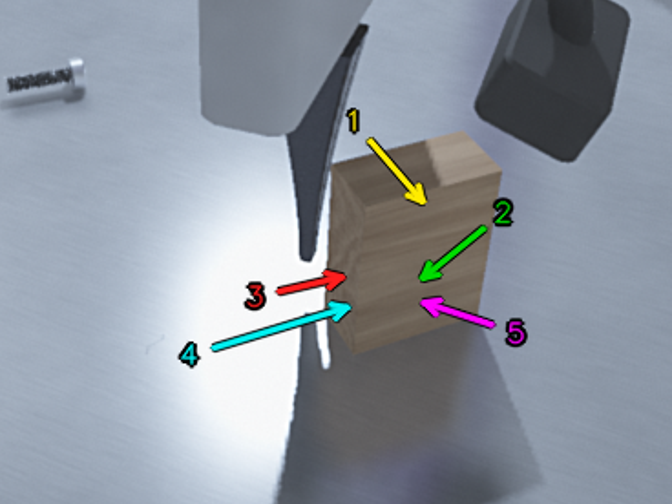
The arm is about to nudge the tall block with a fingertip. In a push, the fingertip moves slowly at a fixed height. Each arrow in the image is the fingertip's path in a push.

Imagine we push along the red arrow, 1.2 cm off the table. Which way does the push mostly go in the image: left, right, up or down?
right

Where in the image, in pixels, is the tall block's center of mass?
(408, 243)

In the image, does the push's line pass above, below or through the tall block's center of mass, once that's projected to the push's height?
Above it

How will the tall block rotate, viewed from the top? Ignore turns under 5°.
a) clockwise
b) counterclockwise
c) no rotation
a
